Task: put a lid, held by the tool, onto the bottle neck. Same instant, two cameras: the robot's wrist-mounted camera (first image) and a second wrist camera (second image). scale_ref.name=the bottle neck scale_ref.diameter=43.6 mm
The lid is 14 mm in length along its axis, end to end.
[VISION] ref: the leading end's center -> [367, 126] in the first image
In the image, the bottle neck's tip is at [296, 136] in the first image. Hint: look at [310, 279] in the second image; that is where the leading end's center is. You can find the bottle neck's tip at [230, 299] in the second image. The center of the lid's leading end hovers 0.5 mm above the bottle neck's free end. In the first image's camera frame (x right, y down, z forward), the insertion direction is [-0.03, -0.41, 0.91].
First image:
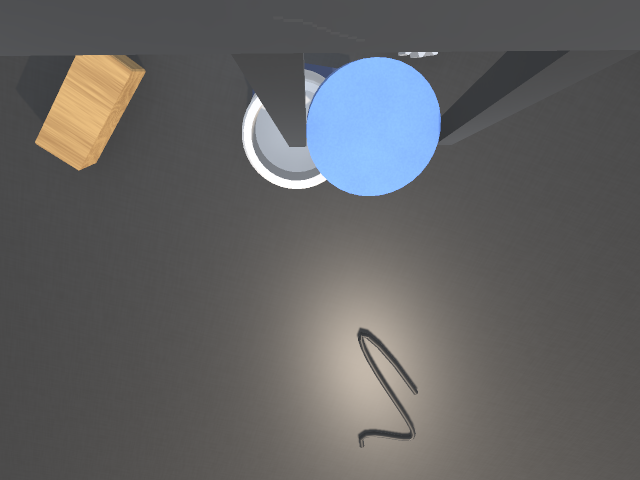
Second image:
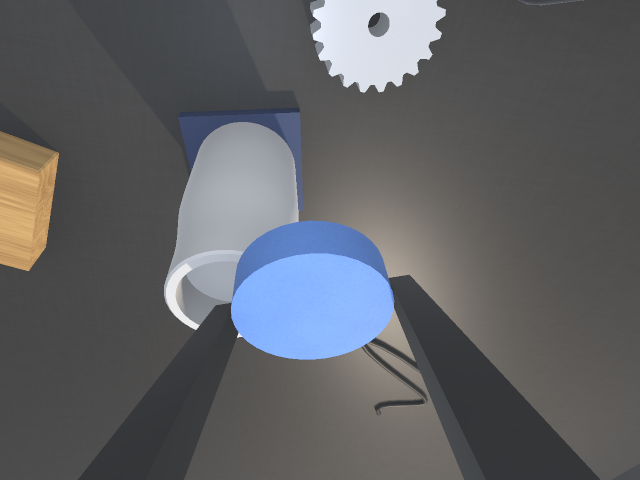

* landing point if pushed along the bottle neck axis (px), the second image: [310, 278]
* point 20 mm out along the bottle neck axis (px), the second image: [224, 350]
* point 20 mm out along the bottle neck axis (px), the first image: [295, 145]
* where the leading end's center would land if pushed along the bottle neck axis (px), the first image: [367, 126]
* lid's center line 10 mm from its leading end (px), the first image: [371, 129]
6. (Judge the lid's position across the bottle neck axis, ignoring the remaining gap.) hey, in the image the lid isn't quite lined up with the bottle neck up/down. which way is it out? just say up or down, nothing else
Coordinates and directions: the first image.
up
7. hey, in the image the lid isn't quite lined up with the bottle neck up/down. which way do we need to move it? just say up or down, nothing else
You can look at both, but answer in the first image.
down
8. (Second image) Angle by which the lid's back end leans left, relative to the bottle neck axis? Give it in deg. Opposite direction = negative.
1
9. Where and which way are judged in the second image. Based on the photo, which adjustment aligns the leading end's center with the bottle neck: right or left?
left
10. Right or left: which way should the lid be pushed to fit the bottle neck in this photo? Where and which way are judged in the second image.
It should be pushed to the left.
